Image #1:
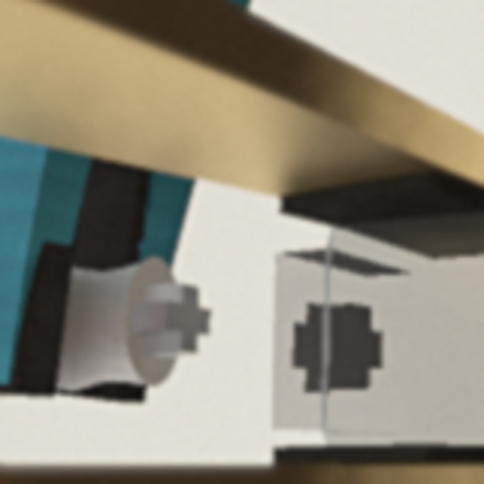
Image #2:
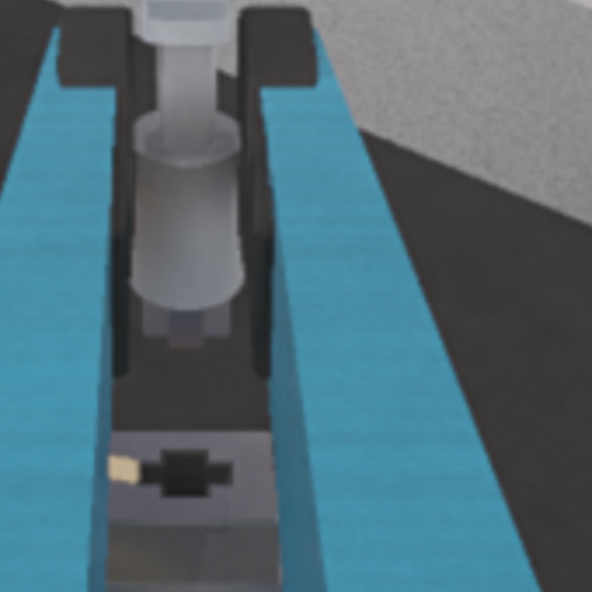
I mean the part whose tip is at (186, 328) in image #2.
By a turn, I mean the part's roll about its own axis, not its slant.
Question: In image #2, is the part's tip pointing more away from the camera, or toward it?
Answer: away
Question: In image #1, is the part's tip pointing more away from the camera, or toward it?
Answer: toward
